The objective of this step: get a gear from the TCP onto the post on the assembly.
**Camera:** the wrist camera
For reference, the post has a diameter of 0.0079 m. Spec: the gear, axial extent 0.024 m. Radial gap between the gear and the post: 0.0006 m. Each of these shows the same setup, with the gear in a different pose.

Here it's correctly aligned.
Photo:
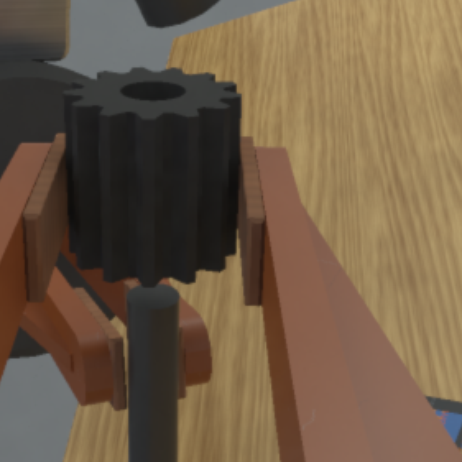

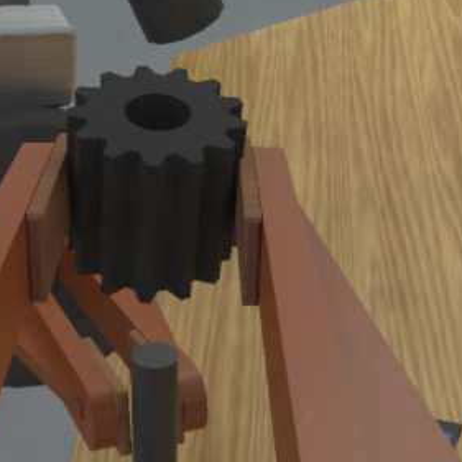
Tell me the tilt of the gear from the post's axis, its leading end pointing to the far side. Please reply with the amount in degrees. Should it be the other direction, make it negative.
15
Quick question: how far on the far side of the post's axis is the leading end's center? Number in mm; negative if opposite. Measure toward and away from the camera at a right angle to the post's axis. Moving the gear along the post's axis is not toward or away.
-9
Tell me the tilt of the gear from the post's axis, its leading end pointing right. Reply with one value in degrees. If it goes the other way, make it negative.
-3
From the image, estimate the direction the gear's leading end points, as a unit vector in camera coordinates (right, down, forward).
[-0.07, 0.81, 0.58]

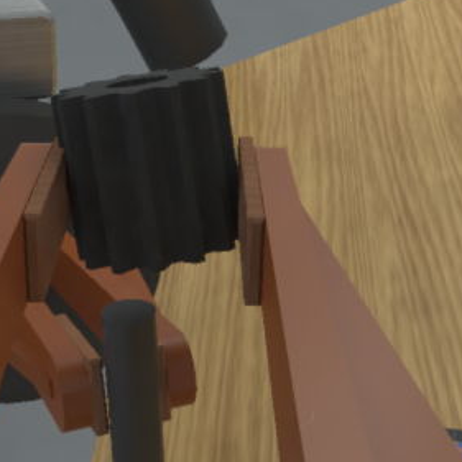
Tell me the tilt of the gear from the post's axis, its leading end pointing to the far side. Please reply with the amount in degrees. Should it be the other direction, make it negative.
-7
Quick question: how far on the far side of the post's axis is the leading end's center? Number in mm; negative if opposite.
3
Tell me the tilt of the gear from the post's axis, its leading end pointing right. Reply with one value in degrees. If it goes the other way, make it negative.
6
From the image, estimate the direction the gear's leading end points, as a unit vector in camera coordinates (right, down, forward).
[0.15, 0.97, 0.18]

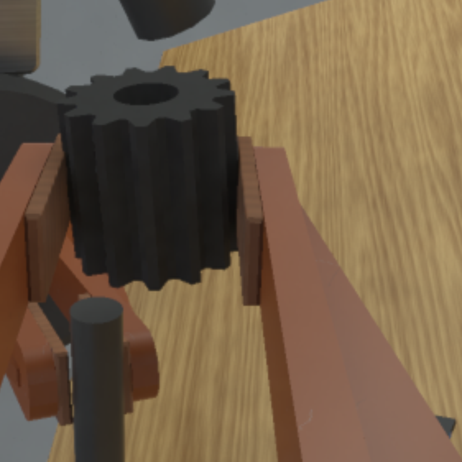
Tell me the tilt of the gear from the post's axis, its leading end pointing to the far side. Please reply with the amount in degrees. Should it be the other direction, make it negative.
3
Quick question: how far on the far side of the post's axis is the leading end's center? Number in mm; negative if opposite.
1
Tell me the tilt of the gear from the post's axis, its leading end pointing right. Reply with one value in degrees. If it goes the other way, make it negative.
4
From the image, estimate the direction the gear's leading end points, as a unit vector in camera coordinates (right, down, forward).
[0.06, 0.92, 0.38]

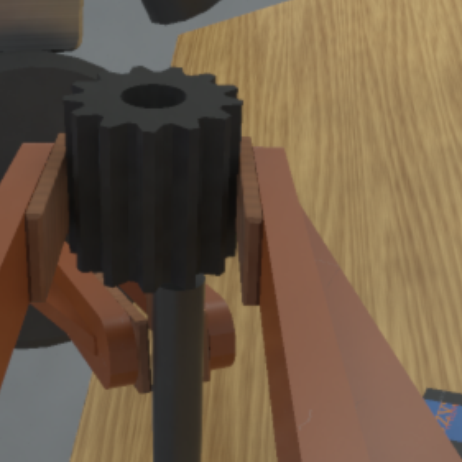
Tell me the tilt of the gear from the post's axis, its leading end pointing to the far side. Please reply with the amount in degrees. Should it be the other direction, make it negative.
4
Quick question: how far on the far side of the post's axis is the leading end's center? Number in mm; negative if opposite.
0
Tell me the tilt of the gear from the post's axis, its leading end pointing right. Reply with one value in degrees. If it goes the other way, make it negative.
0
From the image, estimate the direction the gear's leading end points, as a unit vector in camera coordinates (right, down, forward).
[-0.02, 0.91, 0.42]

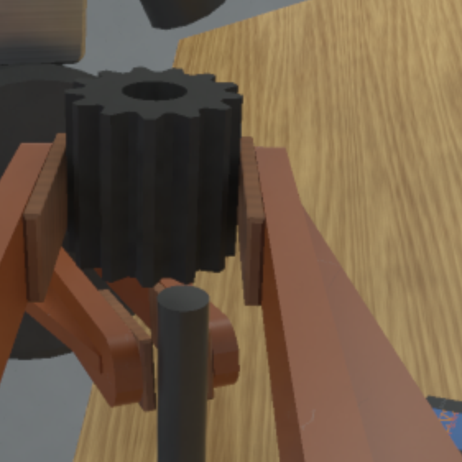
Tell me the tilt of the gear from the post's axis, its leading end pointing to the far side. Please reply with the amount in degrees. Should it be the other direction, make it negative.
0
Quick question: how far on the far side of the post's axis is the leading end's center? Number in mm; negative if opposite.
-1
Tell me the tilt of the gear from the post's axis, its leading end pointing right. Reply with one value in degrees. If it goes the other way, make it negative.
-1
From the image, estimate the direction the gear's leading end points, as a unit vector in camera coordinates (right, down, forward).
[-0.03, 0.94, 0.35]

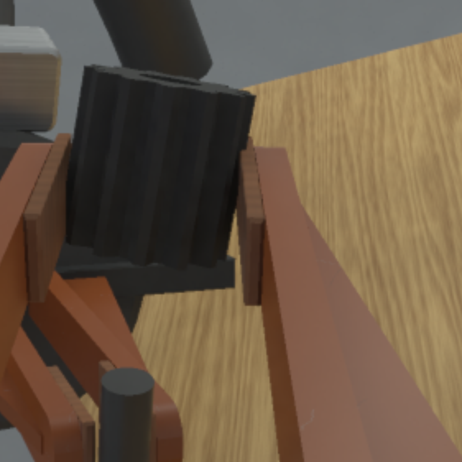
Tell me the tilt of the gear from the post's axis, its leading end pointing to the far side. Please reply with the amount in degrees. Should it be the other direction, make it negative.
-8
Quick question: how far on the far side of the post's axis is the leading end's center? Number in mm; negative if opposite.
1
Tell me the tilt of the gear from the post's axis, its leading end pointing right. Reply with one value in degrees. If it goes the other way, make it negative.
-6
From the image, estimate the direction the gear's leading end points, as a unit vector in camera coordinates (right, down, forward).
[-0.17, 0.98, 0.13]

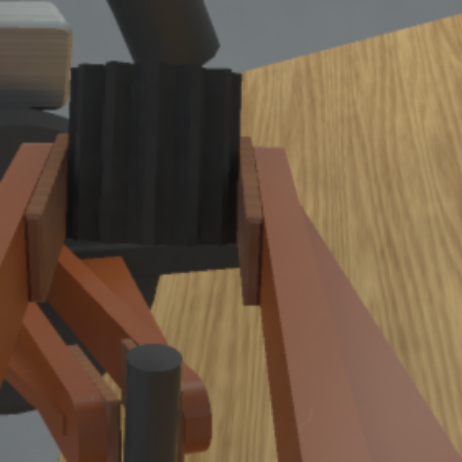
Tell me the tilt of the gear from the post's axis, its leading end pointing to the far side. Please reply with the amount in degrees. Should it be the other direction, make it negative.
-19
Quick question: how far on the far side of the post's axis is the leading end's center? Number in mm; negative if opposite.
5
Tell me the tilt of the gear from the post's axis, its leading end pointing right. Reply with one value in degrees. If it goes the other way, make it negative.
1
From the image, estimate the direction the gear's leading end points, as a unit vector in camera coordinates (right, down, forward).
[-0.03, 1.00, -0.04]
